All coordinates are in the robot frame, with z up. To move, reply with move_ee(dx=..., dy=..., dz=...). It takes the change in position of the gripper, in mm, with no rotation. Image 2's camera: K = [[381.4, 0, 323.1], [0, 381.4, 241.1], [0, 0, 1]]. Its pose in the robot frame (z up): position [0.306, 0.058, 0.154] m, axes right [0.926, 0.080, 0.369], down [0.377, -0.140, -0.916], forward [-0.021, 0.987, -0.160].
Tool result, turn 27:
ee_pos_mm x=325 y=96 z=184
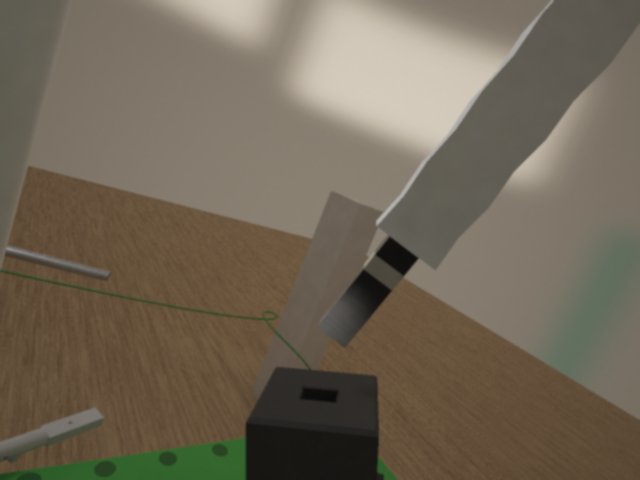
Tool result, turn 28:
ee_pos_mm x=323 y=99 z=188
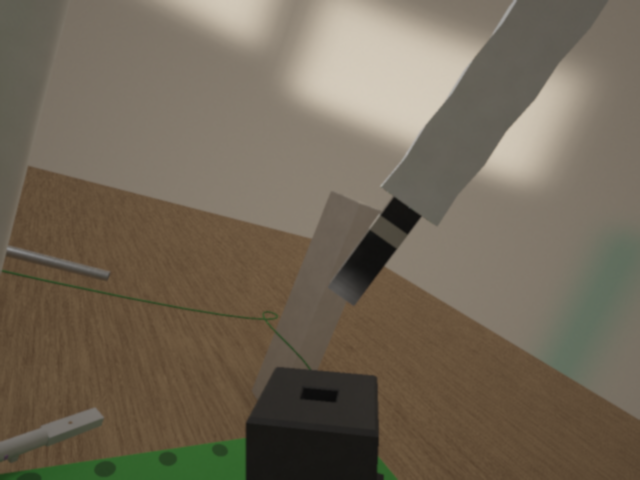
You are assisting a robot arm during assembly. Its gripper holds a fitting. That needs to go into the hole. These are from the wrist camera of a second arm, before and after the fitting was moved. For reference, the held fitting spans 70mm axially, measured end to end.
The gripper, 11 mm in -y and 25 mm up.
move_ee(dx=0, dy=-11, dz=25)
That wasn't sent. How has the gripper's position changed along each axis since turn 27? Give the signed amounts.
x=-2 y=3 z=4
